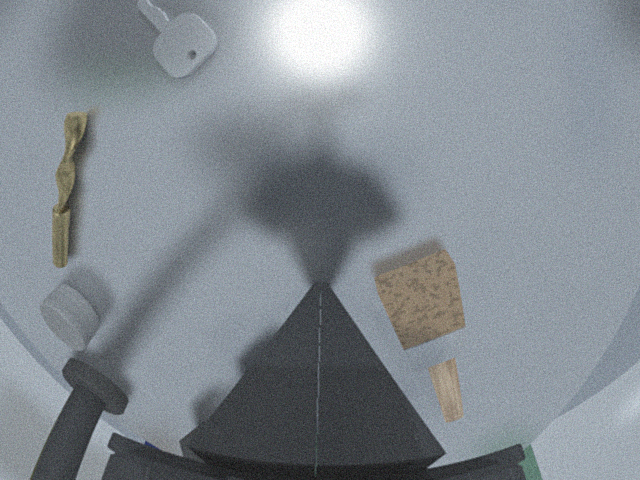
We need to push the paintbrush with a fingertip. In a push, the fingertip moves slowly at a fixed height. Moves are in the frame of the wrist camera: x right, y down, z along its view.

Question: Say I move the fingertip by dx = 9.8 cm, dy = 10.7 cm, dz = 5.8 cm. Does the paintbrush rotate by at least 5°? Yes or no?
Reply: No
